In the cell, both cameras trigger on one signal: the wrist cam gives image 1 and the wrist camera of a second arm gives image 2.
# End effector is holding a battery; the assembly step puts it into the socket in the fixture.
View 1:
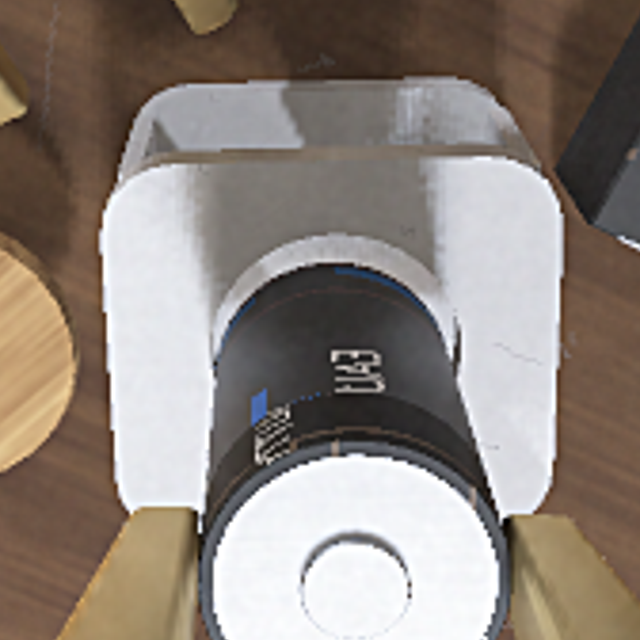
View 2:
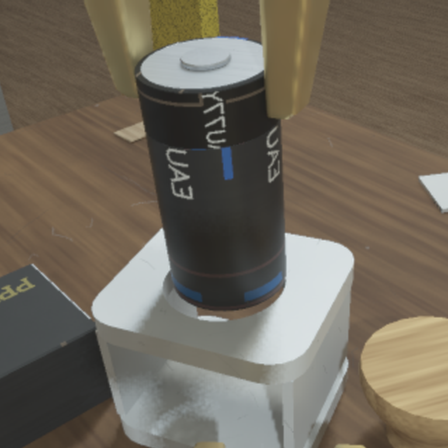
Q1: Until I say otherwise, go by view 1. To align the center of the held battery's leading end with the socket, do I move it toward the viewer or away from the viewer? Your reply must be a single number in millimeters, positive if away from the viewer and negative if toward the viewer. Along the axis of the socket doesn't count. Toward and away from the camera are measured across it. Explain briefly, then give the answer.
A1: View 1: leading end at (332, 372), socket at (336, 353)
View 2: leading end at (229, 275), socket at (224, 281)
Let g be the gap along the axis, d the offset away from view 1's camera, and s the offset to the right in view 1
s ≈ -0.8 mm
In view 1 it looks 2.6 mm out along the axis: 0.39 g + 0.92 d = 2.6
In view 2 it looks 1.7 mm out along the axis: 0.81 g + 0.54 d + 0.23 s = 1.7
Solving: g = 0.6 mm, d = 2.6 mm
=> -2.6
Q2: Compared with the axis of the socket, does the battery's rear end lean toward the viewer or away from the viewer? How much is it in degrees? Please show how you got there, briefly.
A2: If it were straight, the battery would be seen about 24° from end-on
It's seen about 22° from end-on
Its rear end leans 24 - 22 = 2° toward the viewer, so its leading end points away from the viewer
=> 2° toward
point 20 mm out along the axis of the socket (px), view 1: (342, 413)
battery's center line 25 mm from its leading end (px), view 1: (339, 444)
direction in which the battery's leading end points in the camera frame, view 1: [0.00, -0.30, 0.95]
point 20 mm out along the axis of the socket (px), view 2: (218, 221)
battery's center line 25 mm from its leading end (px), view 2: (221, 199)
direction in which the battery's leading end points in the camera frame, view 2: [0.07, 0.73, 0.68]
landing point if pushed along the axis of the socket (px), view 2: (229, 277)
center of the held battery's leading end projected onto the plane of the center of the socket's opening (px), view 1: (332, 370)
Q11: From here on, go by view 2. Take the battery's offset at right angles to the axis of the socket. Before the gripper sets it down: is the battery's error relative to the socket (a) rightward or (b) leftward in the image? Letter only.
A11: a
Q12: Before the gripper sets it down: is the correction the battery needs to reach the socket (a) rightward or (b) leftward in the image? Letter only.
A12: b
